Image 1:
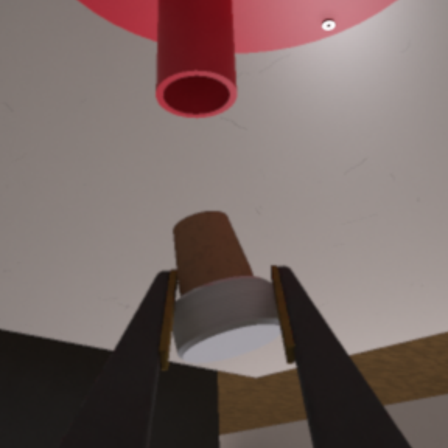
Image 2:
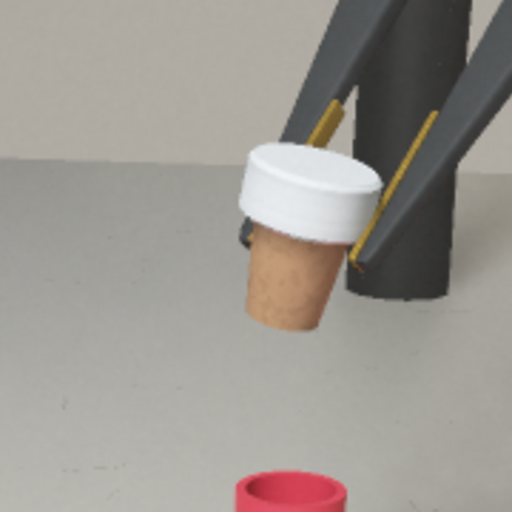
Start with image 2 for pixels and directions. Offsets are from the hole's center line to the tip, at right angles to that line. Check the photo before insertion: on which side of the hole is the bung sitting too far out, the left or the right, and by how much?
The left, 3.1 mm

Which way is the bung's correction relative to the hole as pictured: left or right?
Right

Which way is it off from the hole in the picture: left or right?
Left

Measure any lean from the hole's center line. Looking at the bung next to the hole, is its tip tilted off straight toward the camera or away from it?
Its tip is tilted off away from the camera.

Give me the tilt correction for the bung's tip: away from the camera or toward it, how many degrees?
Toward the camera, 8°

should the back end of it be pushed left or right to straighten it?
left

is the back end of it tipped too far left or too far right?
right

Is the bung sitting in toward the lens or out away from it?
in

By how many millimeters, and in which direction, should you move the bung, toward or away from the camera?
4.3 mm away from the camera

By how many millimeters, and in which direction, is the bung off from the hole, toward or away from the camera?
4.3 mm toward the camera
